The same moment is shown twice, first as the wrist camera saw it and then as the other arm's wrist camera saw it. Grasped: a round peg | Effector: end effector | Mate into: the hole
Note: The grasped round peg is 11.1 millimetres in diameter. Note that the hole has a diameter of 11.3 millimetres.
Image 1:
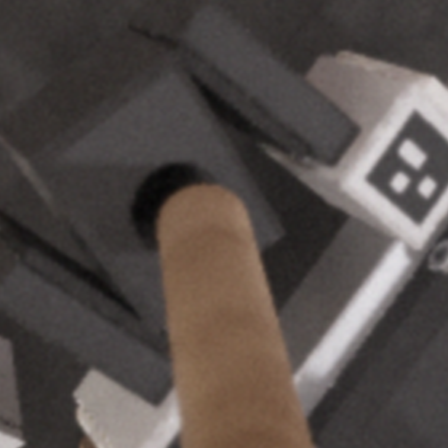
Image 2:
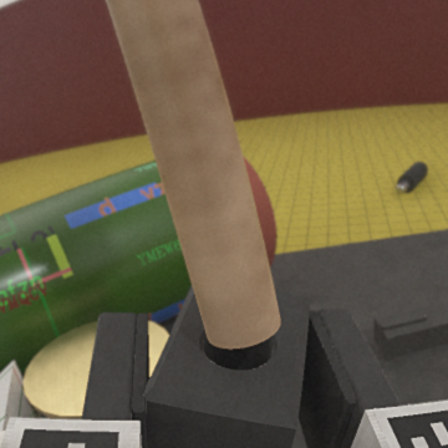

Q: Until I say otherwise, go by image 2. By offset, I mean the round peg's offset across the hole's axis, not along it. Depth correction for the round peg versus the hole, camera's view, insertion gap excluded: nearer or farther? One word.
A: farther
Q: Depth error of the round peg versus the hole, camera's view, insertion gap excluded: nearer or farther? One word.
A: nearer
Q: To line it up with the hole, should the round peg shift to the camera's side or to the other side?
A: the other side
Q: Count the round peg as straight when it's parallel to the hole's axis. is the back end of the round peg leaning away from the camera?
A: yes
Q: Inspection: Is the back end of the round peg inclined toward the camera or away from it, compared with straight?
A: The back end is inclined 10° away from the camera.
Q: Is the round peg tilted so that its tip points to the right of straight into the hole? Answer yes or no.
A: yes
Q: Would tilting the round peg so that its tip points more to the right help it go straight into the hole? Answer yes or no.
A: no
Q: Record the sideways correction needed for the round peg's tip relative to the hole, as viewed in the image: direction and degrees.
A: Left, 17°
